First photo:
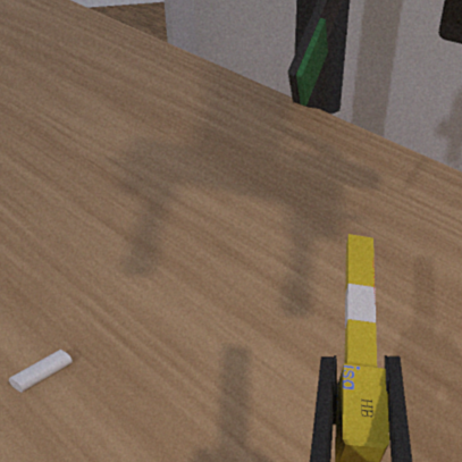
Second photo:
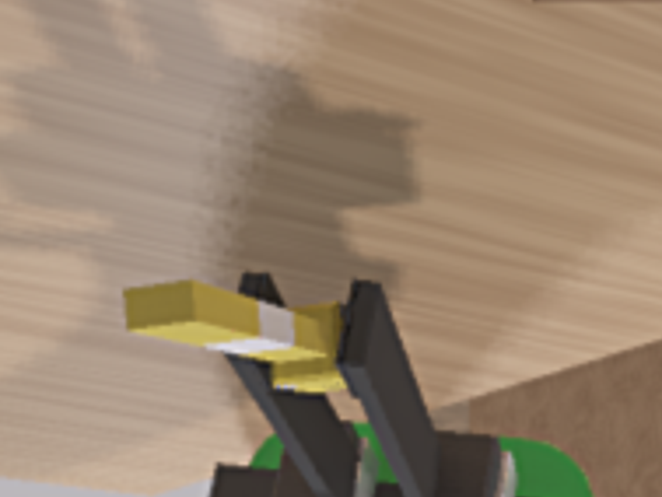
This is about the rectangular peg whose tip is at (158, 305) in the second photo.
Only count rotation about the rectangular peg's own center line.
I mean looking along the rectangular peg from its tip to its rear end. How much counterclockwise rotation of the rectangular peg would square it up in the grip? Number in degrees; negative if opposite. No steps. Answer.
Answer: -12
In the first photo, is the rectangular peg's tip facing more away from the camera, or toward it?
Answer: Away
